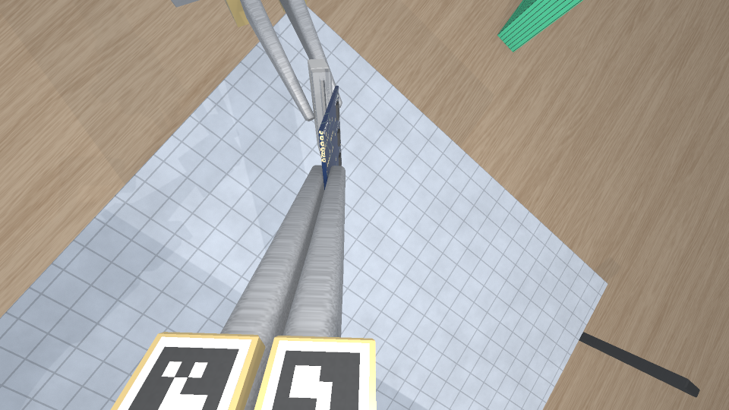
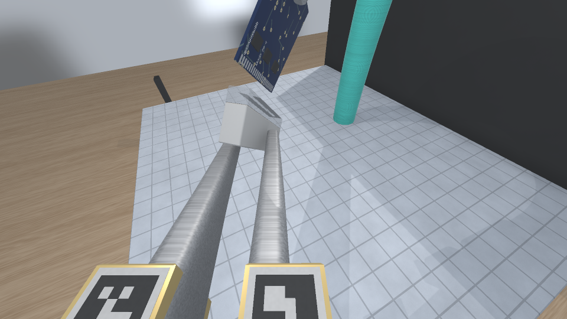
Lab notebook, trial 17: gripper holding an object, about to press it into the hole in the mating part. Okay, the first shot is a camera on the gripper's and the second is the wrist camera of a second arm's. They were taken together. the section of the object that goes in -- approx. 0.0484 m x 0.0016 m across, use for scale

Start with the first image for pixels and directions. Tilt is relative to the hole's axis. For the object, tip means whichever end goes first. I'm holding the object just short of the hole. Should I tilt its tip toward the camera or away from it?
Toward the camera.

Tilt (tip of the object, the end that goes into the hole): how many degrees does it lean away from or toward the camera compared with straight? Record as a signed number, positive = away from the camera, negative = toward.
9°

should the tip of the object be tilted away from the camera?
no

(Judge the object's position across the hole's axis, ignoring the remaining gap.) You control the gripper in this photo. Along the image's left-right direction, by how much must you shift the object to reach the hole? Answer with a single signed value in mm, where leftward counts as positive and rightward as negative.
+5.5 mm

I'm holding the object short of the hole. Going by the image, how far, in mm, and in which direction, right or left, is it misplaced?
5.5 mm, right

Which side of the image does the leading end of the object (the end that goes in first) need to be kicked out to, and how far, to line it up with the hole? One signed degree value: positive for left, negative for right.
15°

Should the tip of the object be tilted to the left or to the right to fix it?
The tip should be tilted to the left.
